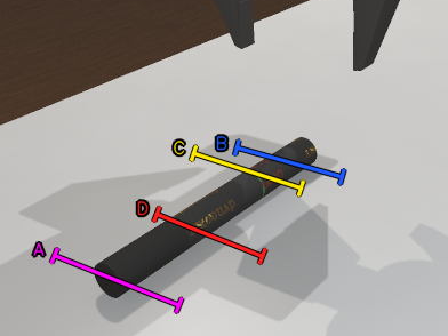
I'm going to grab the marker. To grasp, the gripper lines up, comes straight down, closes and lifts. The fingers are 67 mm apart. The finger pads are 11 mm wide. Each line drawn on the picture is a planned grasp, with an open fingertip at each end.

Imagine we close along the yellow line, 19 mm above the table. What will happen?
The fingers miss it, and close on air.
